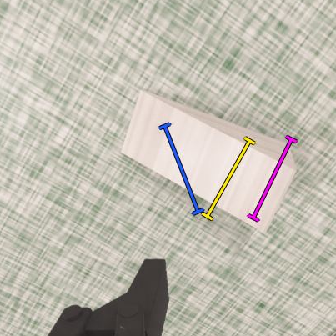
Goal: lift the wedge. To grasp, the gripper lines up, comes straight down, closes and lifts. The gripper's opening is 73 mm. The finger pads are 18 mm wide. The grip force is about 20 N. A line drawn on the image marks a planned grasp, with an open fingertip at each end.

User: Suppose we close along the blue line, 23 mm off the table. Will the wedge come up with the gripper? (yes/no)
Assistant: no
